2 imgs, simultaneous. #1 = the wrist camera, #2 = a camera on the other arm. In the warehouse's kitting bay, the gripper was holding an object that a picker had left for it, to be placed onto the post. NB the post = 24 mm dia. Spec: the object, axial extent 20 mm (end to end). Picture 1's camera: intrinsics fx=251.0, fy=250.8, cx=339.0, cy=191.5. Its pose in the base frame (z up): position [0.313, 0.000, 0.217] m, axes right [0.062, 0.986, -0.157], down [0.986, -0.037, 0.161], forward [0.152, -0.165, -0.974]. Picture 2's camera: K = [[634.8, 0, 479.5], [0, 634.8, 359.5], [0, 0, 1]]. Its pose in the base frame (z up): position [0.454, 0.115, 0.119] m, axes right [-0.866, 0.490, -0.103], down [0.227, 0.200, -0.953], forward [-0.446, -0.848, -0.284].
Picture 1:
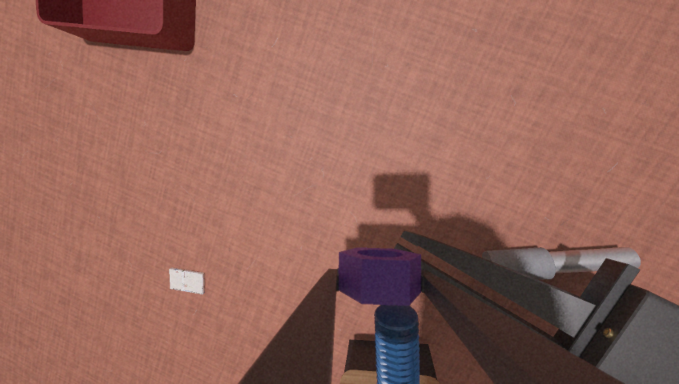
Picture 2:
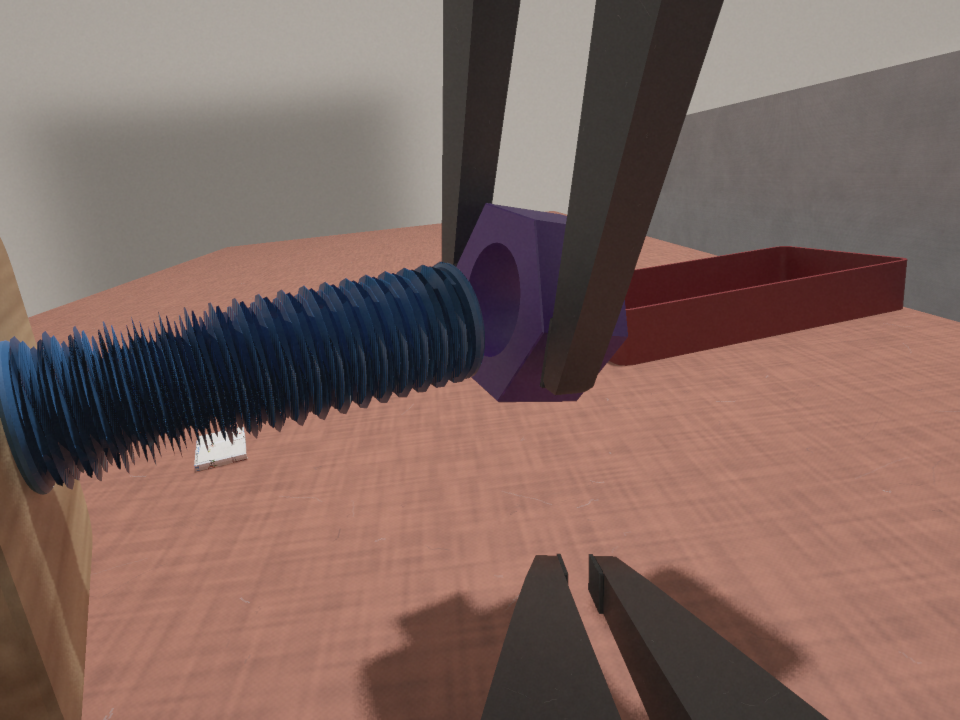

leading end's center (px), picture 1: (379, 291)
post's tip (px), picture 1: (395, 313)
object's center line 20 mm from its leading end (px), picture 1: (379, 253)
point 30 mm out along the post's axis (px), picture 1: (394, 260)
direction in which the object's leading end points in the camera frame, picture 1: [-0.03, 1.00, -0.08]
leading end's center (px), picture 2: (491, 300)
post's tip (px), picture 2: (457, 320)
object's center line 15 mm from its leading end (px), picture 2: (549, 304)
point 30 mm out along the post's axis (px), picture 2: (578, 293)
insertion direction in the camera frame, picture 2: [-0.87, 0.23, -0.45]
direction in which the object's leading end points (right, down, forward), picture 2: [-0.89, -0.02, -0.46]
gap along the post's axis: 12.7 mm
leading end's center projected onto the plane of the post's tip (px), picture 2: (438, 311)
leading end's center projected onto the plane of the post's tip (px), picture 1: (380, 313)
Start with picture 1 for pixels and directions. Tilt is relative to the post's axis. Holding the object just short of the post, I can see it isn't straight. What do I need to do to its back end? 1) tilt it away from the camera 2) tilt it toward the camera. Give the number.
2
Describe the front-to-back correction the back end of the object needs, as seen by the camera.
Leaning toward the camera
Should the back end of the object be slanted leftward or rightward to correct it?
It should be slanted leftward.
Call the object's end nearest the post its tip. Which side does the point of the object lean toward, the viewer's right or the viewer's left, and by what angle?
The viewer's left, 3°
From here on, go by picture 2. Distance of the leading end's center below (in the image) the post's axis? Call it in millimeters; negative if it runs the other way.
-2.6
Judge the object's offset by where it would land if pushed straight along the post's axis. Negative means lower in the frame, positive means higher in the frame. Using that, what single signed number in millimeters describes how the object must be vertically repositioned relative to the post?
-2.6 mm
